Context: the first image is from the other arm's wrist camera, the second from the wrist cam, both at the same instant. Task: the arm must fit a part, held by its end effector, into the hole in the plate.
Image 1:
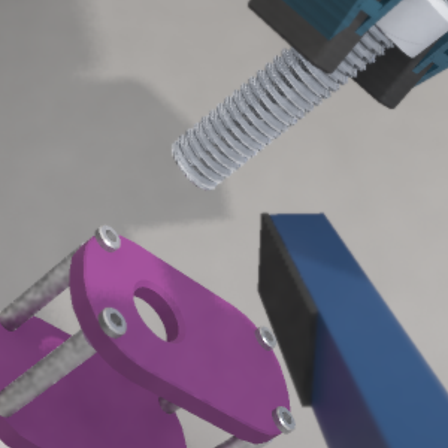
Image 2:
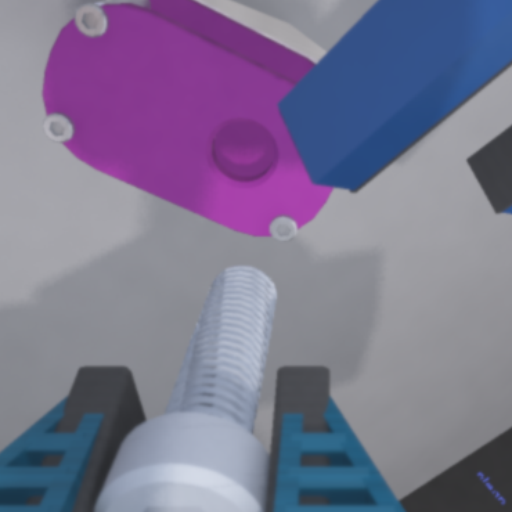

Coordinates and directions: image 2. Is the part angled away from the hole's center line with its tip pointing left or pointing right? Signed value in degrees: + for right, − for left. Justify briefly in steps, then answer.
Tip at (243, 293)
30 mm back along its center line: (215, 401)
If it were straight, that would be at (216, 401)
The difference has a component of 1.8 px left
At about 7.35 px/mm, that's 1.8 / 7.35 = 0.2 mm
Its back end leans asin(0.2 / 30) = 0° that way
Answer: 0
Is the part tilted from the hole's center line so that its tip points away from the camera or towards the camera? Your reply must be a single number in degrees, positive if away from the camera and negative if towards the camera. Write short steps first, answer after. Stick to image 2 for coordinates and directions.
If it were straight, the part would be seen about 31° from end-on
It's seen about 31° from end-on
Its back end leans 31 - 31 = 0°
Answer: 0
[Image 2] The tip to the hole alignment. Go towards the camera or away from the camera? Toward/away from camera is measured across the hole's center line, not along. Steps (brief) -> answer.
Image 2: tip at (243, 293), hole at (242, 154)
Image 1: tip at (191, 166), hole at (159, 311)
Let g be the gap along the axis, d the offset away from image 2's camera, and s the offset to the right in image 2
s ≈ 8.0 mm
In image 2 it looks 22.5 mm out along the axis: 0.33 g + 0.94 d - 0.09 s = 22.5
In image 1 it looks 21.0 mm out along the axis: 0.87 g + 0.33 d - 0.36 s = 21.0
Solving: g = 20.9 mm, d = 17.4 mm
Answer: Towards
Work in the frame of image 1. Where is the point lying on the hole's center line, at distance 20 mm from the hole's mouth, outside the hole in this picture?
(236, 254)
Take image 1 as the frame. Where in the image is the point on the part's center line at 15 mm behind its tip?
(251, 117)
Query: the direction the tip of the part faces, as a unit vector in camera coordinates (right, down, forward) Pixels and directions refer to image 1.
[-0.69, 0.56, 0.46]
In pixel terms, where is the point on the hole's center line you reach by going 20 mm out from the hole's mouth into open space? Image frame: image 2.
(227, 190)
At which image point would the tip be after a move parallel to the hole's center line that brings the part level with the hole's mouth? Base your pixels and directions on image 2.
(256, 243)
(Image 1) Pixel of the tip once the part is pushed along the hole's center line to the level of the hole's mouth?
(117, 228)
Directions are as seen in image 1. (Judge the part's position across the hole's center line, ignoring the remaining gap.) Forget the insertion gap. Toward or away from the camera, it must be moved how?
Toward the camera
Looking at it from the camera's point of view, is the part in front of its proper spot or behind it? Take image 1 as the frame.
behind
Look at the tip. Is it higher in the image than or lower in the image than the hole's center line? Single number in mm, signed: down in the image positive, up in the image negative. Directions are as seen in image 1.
-17.9
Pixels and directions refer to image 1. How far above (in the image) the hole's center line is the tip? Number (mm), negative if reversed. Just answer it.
17.9
